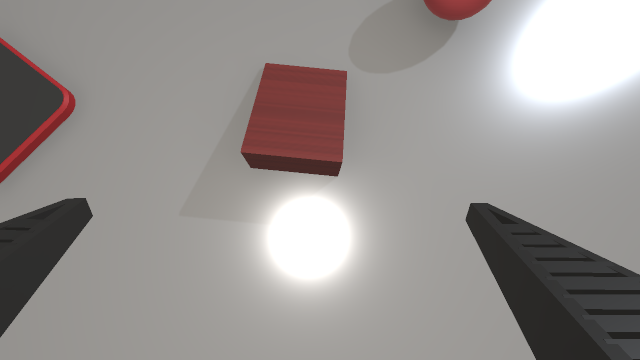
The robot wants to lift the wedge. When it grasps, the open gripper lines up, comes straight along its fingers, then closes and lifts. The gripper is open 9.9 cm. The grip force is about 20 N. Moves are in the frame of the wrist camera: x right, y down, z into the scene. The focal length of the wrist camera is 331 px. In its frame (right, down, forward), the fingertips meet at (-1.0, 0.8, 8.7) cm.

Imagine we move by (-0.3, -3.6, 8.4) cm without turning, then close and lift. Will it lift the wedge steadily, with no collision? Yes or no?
Yes

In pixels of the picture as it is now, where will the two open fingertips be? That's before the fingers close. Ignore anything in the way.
(198, 122) and (390, 126)
